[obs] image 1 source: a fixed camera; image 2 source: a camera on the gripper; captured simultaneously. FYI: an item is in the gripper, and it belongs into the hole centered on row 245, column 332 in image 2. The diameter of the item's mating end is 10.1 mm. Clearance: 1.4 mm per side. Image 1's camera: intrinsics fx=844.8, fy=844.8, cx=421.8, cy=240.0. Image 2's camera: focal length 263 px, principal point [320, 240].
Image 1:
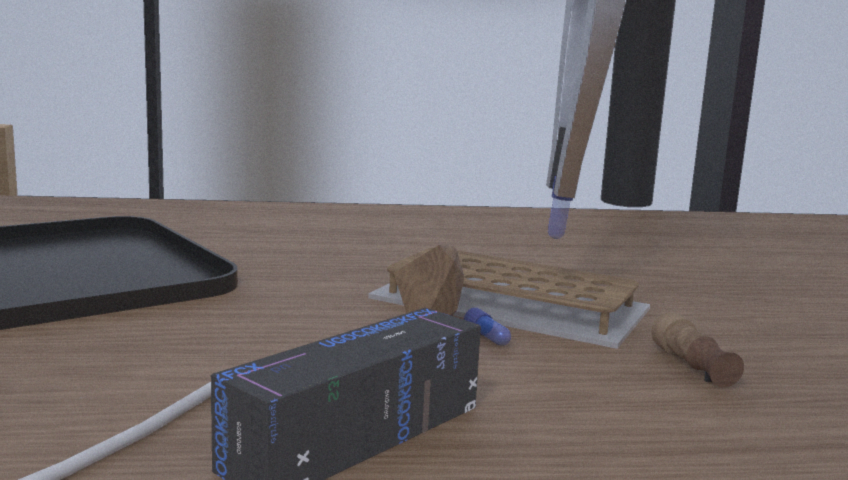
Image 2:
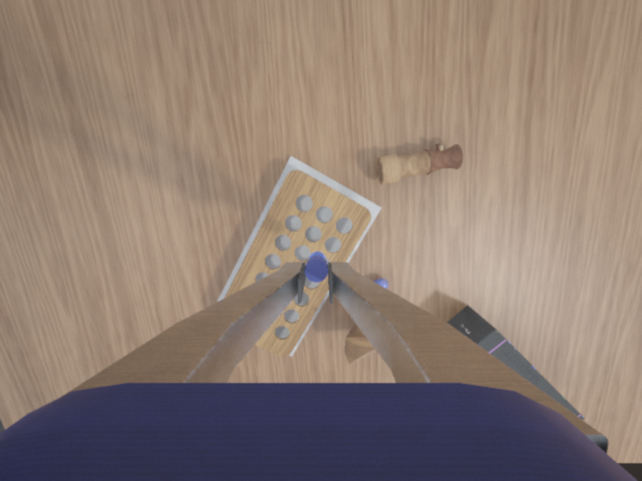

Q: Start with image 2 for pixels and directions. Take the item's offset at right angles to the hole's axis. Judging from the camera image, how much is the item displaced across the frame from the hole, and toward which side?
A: 11.5 mm toward the left

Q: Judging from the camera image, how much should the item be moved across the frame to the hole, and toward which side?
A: 11.5 mm toward the right

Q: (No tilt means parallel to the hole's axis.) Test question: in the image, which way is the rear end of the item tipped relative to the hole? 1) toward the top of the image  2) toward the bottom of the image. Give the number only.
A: 1

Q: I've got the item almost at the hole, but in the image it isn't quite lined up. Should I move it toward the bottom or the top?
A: top

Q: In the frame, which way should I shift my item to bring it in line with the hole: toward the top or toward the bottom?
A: top
